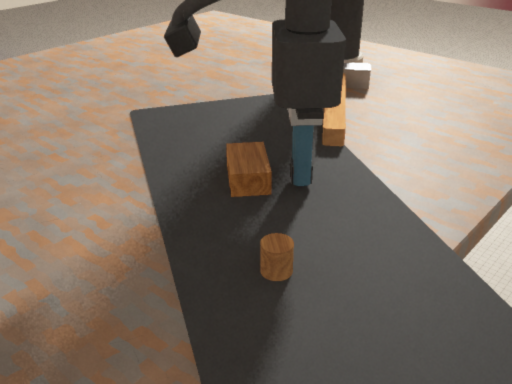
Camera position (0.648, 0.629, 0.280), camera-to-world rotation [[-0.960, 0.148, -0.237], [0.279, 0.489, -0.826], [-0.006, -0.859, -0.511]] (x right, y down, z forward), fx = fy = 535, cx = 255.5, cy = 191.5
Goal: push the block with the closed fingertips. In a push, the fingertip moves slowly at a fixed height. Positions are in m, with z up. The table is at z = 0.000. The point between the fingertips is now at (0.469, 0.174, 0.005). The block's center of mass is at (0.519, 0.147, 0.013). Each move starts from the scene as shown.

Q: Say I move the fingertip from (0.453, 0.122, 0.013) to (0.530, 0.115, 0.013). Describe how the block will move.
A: It slides, and turns counterclockwise by about 50° (seen from above).

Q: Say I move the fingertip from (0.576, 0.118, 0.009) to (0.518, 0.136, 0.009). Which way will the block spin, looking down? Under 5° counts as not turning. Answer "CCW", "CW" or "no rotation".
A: CW

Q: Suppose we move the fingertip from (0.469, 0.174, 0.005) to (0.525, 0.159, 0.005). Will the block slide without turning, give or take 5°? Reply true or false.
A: false

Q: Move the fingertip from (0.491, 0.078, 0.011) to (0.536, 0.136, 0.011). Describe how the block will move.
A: It slides, and turns counterclockwise by about 25° (seen from above).

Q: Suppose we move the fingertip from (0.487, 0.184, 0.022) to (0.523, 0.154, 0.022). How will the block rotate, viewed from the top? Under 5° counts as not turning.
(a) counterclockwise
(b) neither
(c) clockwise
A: c

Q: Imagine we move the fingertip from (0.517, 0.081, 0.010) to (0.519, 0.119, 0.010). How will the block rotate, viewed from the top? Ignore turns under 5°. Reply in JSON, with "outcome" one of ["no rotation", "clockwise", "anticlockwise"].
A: {"outcome": "no rotation"}

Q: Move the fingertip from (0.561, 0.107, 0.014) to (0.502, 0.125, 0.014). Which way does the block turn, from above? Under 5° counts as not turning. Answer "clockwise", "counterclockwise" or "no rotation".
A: clockwise

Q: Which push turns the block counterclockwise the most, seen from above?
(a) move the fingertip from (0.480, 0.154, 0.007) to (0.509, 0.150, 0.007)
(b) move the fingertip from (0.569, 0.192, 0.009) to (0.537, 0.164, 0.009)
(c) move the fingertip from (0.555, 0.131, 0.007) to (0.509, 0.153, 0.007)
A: (b)

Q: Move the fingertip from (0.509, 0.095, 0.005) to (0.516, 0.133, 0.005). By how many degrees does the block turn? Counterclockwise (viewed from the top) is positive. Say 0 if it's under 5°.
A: 0

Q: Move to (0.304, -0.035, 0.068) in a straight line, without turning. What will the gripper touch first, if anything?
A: Nothing

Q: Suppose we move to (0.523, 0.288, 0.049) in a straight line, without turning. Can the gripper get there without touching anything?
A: Yes.

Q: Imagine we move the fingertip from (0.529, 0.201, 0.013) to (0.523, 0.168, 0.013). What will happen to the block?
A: It slides along with almost no turn.

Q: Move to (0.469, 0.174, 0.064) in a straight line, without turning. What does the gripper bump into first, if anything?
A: Nothing

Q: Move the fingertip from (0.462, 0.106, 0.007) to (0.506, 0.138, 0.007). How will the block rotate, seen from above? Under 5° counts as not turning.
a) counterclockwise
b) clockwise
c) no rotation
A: a

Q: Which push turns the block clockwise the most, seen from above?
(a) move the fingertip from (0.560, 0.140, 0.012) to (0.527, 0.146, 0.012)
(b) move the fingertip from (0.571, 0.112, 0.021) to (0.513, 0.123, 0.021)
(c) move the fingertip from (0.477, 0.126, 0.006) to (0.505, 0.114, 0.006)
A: (b)
